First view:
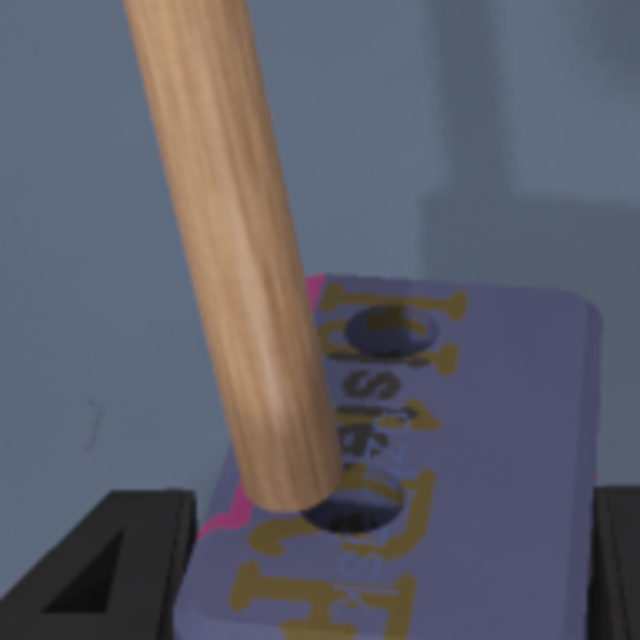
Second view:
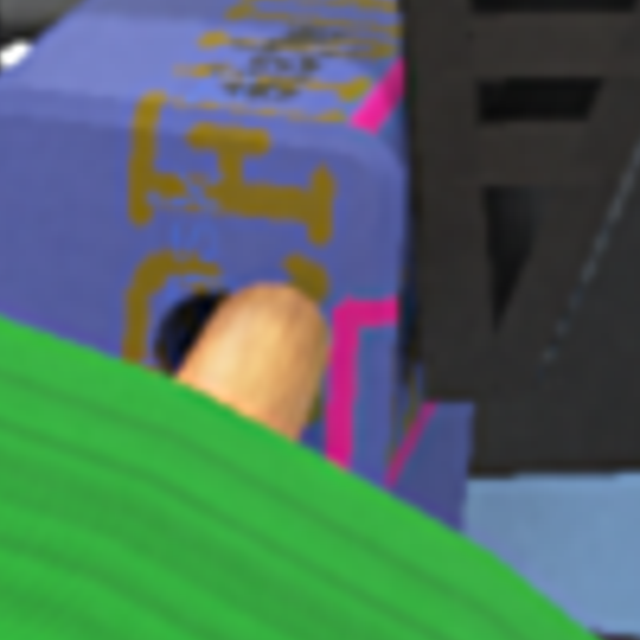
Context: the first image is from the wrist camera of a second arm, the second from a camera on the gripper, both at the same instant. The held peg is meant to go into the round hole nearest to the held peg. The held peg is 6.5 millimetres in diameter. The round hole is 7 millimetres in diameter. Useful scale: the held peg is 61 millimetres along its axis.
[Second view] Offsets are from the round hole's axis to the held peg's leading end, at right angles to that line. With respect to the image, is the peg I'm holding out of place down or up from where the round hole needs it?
up
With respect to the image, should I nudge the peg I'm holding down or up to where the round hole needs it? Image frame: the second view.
down
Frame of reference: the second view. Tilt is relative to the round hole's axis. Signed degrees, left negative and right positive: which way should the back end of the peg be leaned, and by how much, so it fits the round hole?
-7.0°
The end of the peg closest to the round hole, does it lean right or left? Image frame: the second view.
It leans left.
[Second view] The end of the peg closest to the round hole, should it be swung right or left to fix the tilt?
It should be swung right.
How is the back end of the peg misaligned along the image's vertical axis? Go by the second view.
Tilted up
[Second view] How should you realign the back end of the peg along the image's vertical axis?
Tilt it down
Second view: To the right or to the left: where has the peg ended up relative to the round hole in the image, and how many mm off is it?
To the right, 3.5 mm
